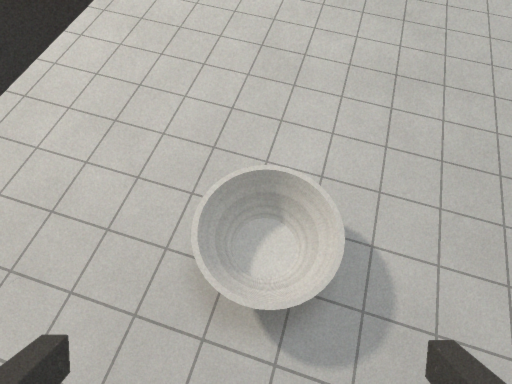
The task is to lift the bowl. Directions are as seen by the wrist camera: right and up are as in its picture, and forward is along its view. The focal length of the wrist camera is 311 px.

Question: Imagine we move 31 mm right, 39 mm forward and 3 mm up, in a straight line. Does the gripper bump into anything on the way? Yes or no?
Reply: No

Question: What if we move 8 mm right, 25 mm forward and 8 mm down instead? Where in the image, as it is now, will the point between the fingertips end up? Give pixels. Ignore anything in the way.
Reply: [270, 343]

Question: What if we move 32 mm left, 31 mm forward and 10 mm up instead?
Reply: [168, 289]
